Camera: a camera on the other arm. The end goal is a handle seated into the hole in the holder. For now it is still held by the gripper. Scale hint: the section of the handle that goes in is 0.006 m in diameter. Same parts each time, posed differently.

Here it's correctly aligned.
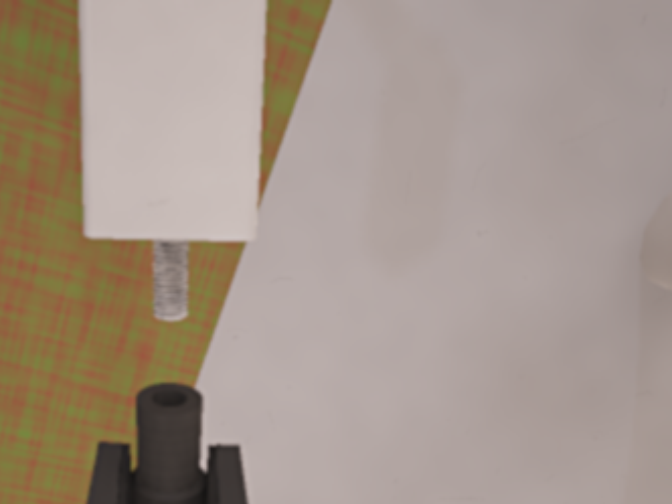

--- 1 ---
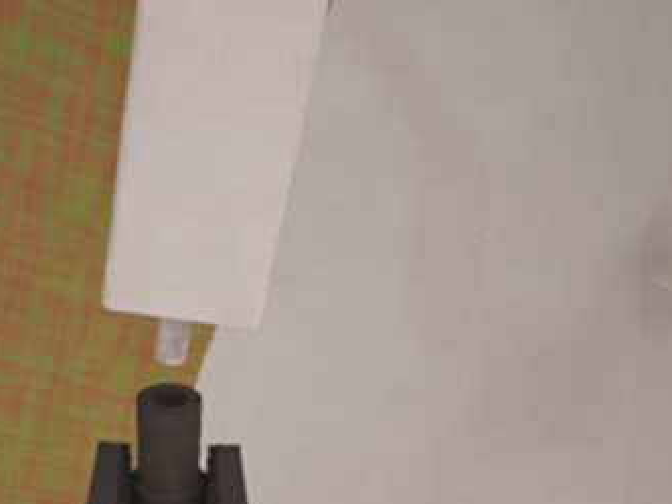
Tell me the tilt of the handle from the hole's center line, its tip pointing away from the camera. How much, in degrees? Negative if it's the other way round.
10
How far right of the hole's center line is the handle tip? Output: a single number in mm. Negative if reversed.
0
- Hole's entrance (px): (169, 398)
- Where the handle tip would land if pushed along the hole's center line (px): (169, 388)

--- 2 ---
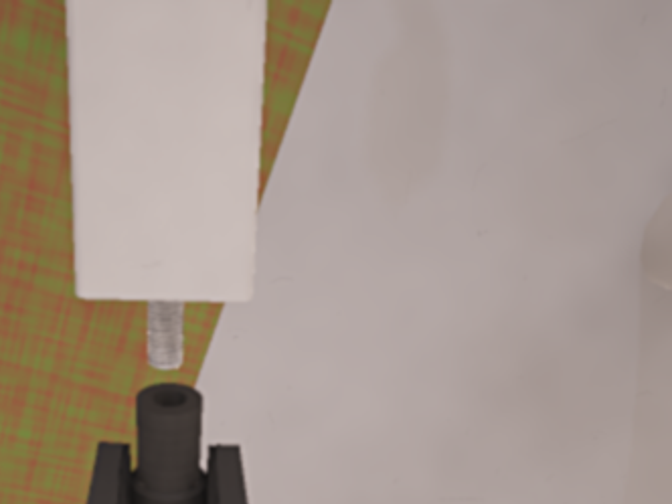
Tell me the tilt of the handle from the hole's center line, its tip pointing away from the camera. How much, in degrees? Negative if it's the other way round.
2
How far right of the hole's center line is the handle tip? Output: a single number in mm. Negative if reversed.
-1
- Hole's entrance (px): (169, 398)
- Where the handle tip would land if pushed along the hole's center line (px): (165, 416)

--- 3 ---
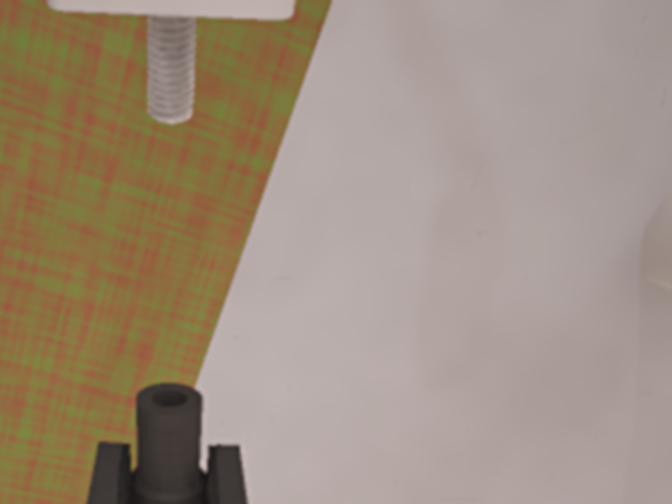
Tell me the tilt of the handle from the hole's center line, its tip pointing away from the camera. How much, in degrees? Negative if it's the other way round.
21
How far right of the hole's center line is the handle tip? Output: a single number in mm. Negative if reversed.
0
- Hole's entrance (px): (169, 398)
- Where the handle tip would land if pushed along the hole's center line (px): (167, 429)

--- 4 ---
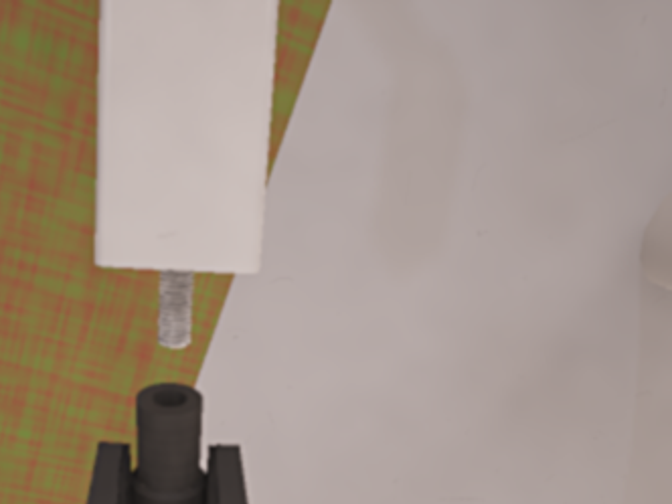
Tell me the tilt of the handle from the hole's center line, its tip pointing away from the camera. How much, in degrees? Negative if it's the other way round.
-3
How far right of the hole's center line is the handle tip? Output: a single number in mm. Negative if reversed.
1
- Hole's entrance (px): (169, 398)
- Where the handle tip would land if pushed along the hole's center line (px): (173, 395)

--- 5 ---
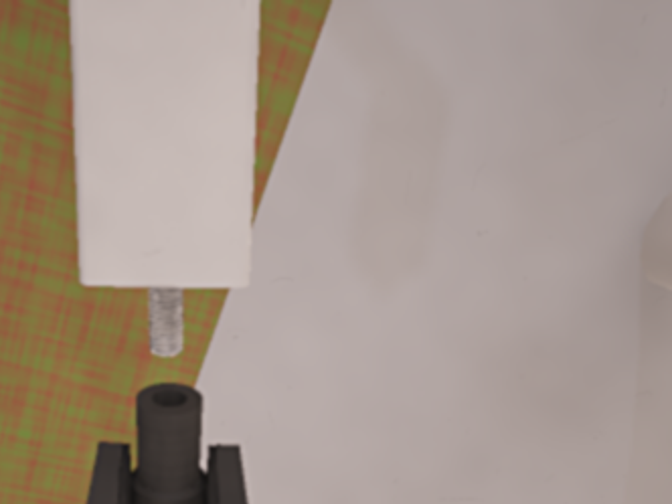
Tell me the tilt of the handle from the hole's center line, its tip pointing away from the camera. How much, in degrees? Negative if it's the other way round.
2
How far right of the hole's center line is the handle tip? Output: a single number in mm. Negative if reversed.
-1
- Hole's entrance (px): (169, 398)
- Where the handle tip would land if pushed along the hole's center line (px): (165, 402)

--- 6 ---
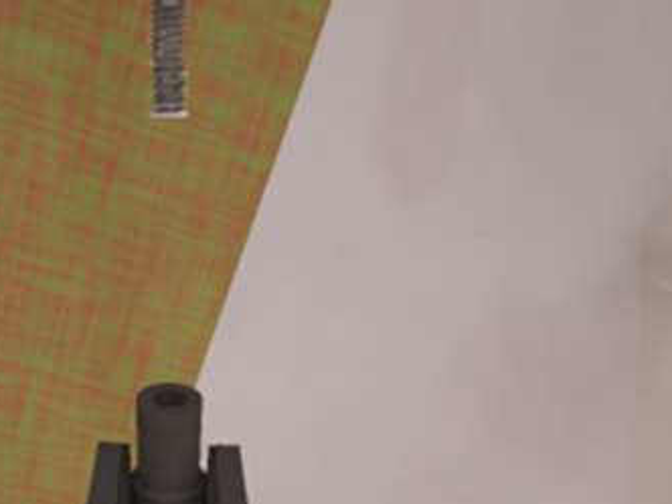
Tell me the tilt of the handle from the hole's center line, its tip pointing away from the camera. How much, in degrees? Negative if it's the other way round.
-4
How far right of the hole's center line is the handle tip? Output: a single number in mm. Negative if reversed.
0
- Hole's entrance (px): (169, 398)
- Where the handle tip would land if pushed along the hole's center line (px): (167, 390)
